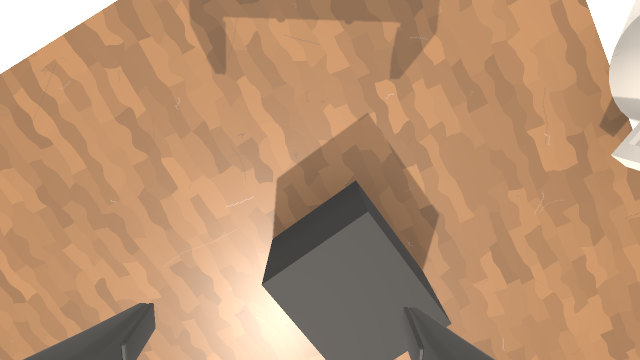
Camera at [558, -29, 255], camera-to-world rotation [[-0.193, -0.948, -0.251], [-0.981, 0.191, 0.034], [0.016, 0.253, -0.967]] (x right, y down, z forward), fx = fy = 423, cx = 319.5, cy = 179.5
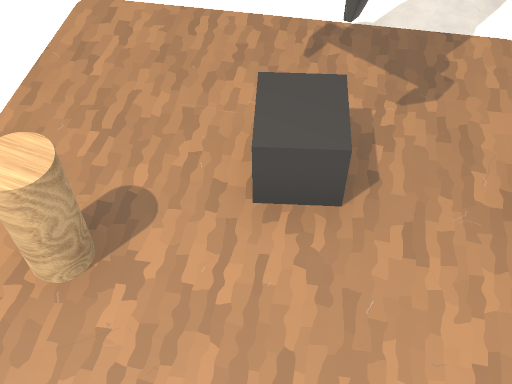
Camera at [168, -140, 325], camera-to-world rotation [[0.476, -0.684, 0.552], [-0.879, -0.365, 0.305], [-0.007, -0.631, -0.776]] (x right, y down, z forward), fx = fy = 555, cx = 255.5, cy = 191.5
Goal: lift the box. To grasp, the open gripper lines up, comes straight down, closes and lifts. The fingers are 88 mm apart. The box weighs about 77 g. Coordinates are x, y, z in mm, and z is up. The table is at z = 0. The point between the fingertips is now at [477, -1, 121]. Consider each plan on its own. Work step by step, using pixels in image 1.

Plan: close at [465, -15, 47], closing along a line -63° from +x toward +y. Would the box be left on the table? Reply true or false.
Open fingertips: [257, 299] and [387, 203]
Their height above the table: 47 mm
Way in: clear.
The fingers overlap it by 13 mm from their tips.
Width at the pads: 65 mm
Once gripped, the pads press on it head-on.
Weight: about 77 g
Center of mass: [352, 277], 30 mm horizontally from the middle of where it's gripped
The pads can hold that.
Answer: false

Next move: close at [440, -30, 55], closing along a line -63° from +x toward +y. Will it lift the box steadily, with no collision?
Open fingertips: [293, 342] and [427, 248]
Their height above the table: 55 mm
Way in: clear.
The fingers overlap it by 5 mm from their tips.
Width at the pads: 66 mm
Once gripped, the pads press on it head-on.
Weight: about 77 g
Center of mass: [352, 277], 1 mm horizontally from the middle of where it's gripped
The pads can hold that.
Answer: Yes.

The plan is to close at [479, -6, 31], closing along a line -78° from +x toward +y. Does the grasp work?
Open fingertips: [229, 250] and [373, 192]
Their height above the table: 31 mm
Way in: clear.
The fingers overlap it by 29 mm from their tips.
They meet a corner or a slope.
That's too steep for friction to hold.
Answer: No

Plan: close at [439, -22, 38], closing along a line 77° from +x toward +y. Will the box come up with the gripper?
Open fingertips: [263, 283] and [418, 286]
Their height above the table: 38 mm
Way in: a finger hits the box at [431, 298].
Answer: No.

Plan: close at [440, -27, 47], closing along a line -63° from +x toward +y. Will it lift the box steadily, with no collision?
Open fingertips: [290, 334] and [418, 243]
Their height above the table: 47 mm
Way in: clear.
The fingers overlap it by 14 mm from their tips.
Width at the pads: 65 mm
Once gripped, the pads press on it head-on.
Weight: about 77 g
Center of mass: [352, 277], 2 mm horizontally from the middle of where it's gripped
The pads can hold that.
Answer: Yes.

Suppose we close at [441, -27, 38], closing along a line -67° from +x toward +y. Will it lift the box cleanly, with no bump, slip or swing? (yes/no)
Open fingertips: [285, 320] and [415, 240]
Their height above the table: 38 mm
Way in: clear.
The fingers overlap it by 22 mm from their tips.
Width at the pads: 65 mm
Once gripped, the pads press on it head-on.
Weight: about 77 g
Center of mass: [352, 277], 3 mm horizontally from the middle of where it's gripped
The pads can hold that.
Answer: yes
